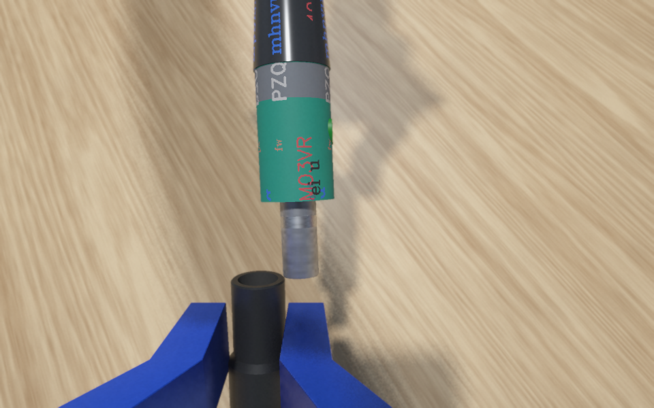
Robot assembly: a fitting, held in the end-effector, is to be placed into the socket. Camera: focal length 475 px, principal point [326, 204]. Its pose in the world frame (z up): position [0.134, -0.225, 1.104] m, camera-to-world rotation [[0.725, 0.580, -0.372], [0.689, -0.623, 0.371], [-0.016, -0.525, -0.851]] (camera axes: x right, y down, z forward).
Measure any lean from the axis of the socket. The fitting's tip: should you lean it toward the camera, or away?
away

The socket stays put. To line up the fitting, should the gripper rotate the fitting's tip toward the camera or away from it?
Rotate the tip 8° away from the camera.

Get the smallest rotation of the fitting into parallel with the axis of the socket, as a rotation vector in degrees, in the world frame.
[5, 6, -2]

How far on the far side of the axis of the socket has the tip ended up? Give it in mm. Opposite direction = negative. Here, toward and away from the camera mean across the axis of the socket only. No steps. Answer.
-2.8

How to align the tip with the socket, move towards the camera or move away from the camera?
away

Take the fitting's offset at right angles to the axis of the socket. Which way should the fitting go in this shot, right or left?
It should go left.

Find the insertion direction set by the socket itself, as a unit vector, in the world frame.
[0.50, -0.54, -0.67]

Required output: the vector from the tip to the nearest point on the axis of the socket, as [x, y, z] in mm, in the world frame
[-9.0, -7.0, -1.0]

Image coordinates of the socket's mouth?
[258, 278]

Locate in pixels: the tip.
[301, 275]

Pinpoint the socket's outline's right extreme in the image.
[278, 278]

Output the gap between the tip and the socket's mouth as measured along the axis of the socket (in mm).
1.4

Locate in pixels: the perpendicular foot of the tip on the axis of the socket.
[257, 273]

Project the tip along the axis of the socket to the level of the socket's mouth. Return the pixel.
[301, 280]
